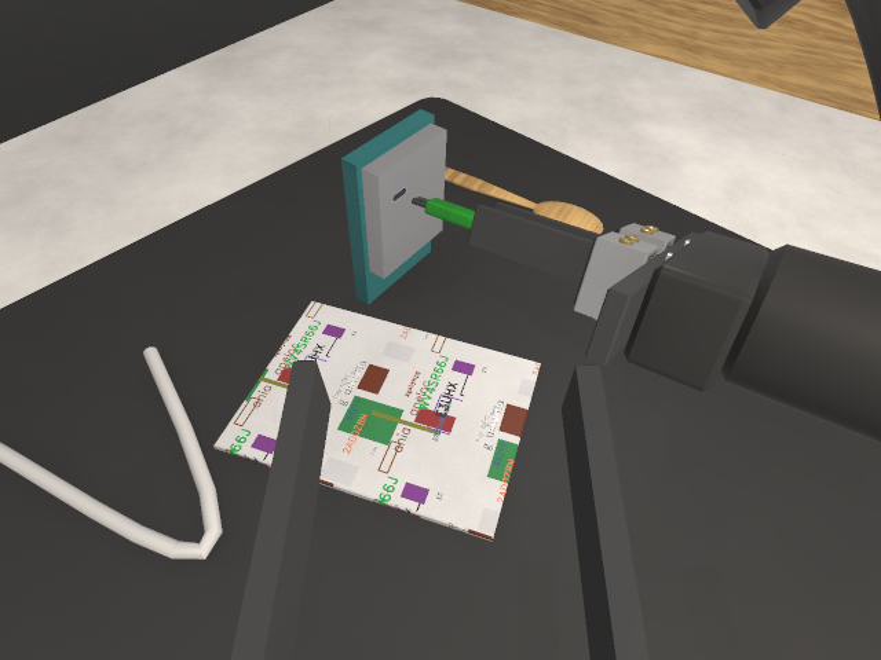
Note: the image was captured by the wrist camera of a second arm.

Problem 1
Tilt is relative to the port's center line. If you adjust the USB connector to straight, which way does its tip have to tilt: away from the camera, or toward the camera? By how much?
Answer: Away from the camera, 5 degrees
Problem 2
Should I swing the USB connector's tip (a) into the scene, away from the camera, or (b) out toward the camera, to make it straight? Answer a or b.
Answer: a
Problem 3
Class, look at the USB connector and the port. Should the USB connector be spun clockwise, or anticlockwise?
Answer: anticlockwise
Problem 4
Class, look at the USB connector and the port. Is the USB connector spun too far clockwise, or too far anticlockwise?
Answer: clockwise
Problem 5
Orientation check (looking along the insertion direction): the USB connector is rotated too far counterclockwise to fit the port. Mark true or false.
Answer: False
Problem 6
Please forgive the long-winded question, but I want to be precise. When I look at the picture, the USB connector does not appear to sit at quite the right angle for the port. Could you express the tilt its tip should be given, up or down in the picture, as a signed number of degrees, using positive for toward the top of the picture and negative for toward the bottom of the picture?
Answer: +5°
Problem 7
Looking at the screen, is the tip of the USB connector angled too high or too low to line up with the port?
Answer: Too low
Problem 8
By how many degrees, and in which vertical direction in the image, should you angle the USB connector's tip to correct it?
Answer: 5° up
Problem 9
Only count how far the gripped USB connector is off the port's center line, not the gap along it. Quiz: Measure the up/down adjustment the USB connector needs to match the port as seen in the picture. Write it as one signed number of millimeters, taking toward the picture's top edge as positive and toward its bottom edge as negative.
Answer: -1.0 mm
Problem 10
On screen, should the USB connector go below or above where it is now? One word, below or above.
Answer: below
